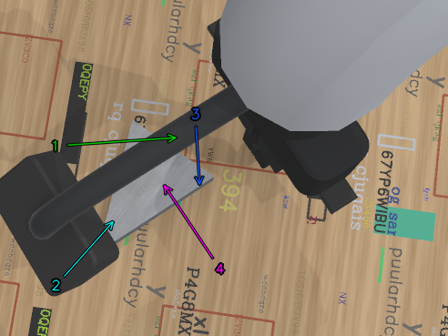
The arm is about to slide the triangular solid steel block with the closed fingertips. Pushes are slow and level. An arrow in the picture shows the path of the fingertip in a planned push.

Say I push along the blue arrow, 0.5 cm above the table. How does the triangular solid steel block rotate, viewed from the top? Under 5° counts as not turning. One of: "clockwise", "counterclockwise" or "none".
clockwise
